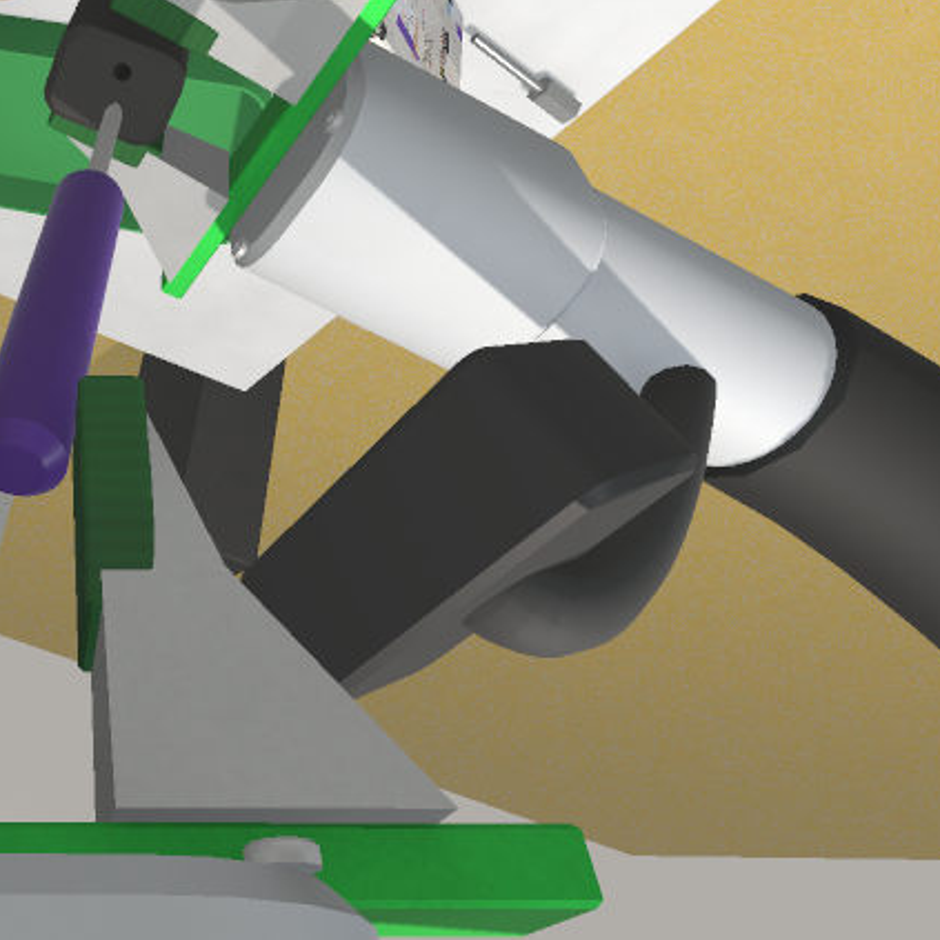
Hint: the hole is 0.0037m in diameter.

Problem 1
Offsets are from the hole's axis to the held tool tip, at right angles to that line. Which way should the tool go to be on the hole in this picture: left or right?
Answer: left
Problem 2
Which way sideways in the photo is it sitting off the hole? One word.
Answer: right
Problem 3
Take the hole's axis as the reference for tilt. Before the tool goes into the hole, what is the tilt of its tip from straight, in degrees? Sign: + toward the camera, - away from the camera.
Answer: -2°
